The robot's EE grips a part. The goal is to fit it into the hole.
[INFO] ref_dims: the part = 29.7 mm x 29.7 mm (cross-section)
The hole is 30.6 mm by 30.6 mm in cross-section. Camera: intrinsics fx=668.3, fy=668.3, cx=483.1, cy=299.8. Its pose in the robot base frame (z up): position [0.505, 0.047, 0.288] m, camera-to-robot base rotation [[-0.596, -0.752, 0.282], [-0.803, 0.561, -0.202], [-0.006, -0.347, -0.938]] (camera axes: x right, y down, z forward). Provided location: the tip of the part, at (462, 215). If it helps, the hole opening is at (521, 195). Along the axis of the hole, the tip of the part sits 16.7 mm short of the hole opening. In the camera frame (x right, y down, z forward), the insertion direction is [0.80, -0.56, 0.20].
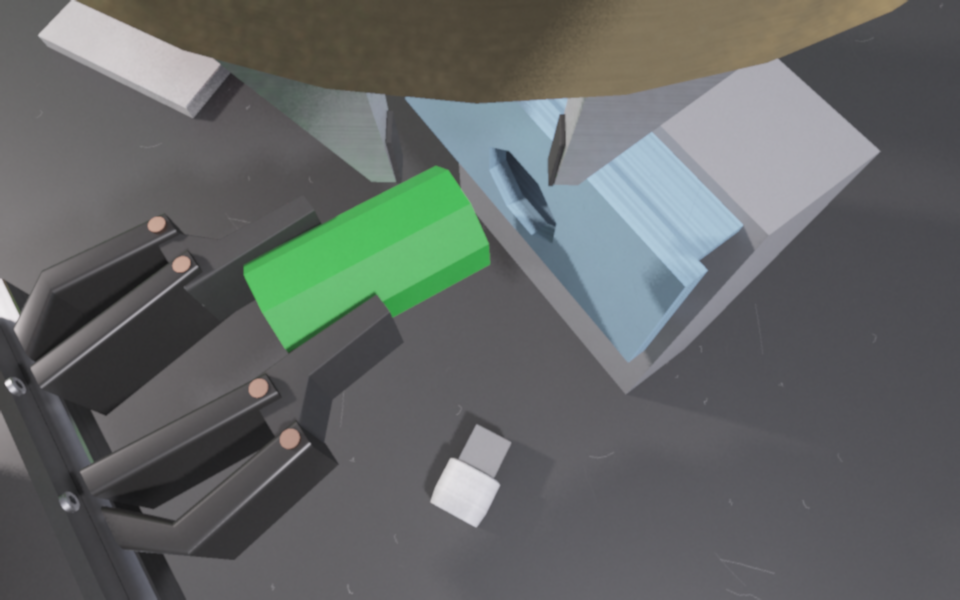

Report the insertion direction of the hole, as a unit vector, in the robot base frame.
[0.00, -1.00, 0.00]
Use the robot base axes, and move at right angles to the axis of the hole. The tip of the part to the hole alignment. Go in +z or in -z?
+z
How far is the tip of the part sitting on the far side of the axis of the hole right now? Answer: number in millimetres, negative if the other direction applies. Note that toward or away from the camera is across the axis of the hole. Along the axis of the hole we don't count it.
3.6
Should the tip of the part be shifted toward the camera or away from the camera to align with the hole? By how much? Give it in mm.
Toward, 3.6 mm
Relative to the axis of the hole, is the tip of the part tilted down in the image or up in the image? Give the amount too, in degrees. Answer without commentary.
Down, 6 degrees
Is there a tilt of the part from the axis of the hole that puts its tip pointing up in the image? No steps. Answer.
No
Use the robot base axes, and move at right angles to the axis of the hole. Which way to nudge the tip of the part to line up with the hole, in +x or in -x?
-x
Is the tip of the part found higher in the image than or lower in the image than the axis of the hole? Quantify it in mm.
Higher, 4.5 mm
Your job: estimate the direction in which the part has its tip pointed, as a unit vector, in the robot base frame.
[-0.11, -0.99, 0.00]
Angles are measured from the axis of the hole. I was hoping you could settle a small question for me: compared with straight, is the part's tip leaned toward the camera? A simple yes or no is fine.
Yes
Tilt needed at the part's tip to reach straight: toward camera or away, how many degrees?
Away, 2°
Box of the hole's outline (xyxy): [489, 147, 555, 242]
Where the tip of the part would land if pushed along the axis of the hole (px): (509, 184)
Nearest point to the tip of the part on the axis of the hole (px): (474, 226)
